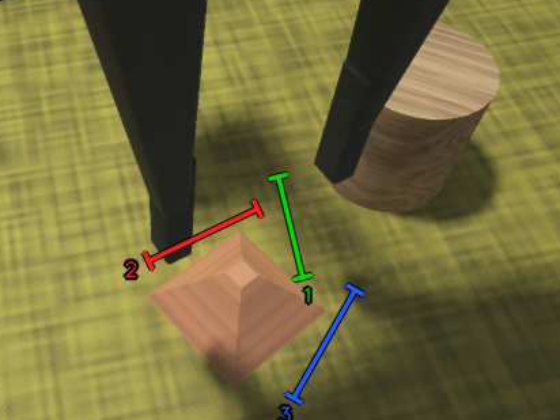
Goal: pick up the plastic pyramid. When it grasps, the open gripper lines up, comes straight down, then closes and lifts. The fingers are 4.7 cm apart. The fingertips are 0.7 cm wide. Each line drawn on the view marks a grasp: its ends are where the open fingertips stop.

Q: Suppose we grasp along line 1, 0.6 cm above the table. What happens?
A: A finger hits the plastic pyramid on the way in.
